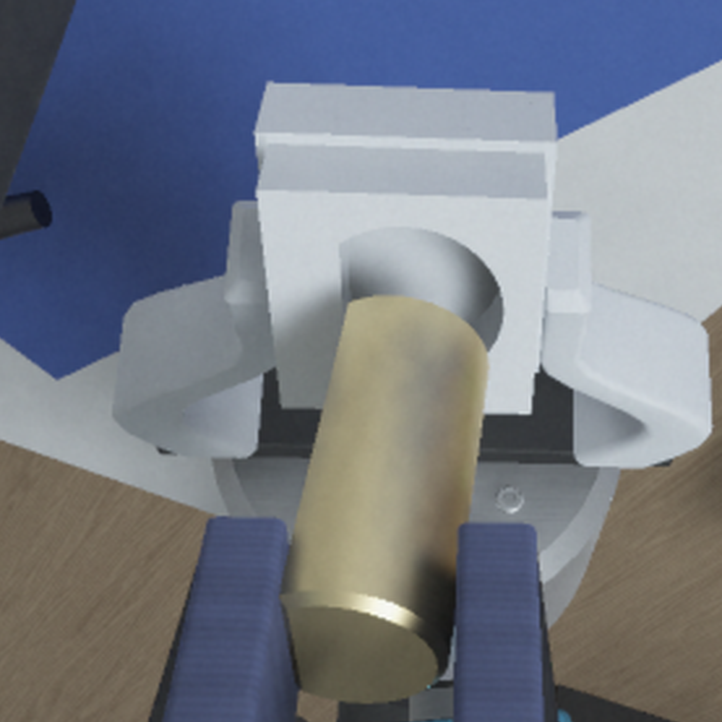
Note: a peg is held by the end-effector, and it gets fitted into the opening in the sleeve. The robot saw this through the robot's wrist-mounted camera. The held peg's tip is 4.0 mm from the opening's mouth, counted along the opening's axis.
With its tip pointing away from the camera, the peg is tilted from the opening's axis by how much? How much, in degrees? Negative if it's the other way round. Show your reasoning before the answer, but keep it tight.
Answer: Tip at [403, 353]
30 mm back along its center line: [367, 536]
If it were straight, that would be at [391, 518]
The difference has a component of 21.6 px further from the camera
At about 5.78 px/mm, that's 21.6 / 5.78 = 3.7 mm
Its tail end leans asin(3.7 / 30) = 7° that way, so its tip points nearer to the camera
Answer: -7

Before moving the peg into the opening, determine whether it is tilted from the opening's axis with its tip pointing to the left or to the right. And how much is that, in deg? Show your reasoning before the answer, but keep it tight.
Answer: Tip at [403, 353]
30 mm back along its center line: [367, 536]
If it were straight, that would be at [391, 518]
The difference has a component of 22.9 px to the left
At about 8.61 px/mm, that's 22.9 / 8.61 = 2.7 mm
Its tail end leans asin(2.7 / 30) = 5° that way, so its tip points to the right
Answer: right, 5 degrees

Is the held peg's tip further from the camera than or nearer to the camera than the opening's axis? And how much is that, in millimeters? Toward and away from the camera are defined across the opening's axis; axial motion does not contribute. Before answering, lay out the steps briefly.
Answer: Tip at [403, 353], opening at [404, 311]
Gap along the axis ≈ 4.0 mm
Pushed straight in, it lands at [405, 334]
Its miss has a component of 23.5 px further from the camera
Scale that way ≈ 5.93 px/mm
Offset = 23.5 / 5.93 = 4.0 mm
Answer: further, 4.0 mm

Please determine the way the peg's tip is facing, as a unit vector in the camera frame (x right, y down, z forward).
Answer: [0.09, -0.79, 0.61]

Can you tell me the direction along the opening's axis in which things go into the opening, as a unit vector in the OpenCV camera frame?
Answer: [-0.01, -0.71, 0.70]

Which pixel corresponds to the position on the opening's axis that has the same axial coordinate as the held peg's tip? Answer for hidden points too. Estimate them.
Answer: [403, 329]

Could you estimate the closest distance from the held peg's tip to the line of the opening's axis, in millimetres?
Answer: 4.0 mm
